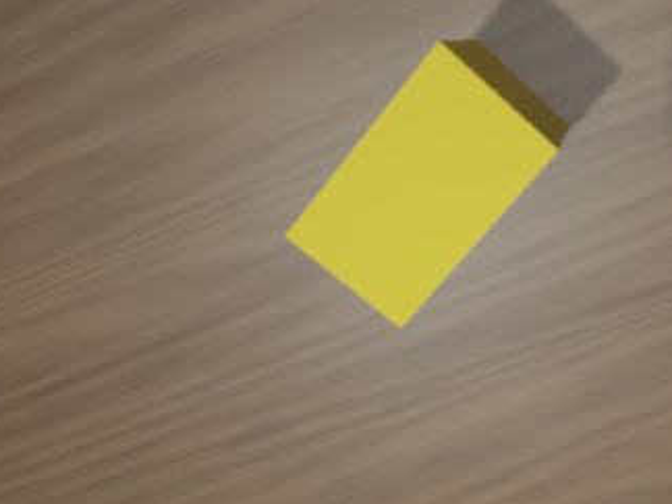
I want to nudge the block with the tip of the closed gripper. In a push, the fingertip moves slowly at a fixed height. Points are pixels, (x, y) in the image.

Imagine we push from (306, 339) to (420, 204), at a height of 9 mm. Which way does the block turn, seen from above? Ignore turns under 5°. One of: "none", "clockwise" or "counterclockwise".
none
